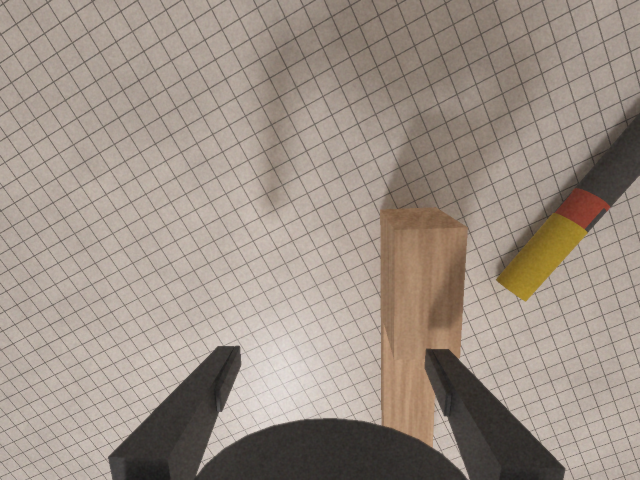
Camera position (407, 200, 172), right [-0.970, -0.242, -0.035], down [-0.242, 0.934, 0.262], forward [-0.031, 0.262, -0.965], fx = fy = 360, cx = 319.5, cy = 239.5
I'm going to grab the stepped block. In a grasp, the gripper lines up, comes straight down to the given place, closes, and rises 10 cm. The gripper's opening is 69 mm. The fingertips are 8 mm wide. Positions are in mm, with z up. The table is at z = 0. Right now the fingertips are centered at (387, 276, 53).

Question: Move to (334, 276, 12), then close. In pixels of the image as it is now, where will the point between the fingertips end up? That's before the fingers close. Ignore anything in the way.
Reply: (436, 334)

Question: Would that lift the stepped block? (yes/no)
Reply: no

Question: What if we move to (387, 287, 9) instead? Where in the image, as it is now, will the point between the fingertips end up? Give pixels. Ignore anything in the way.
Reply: (326, 326)

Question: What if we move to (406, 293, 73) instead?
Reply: (263, 421)
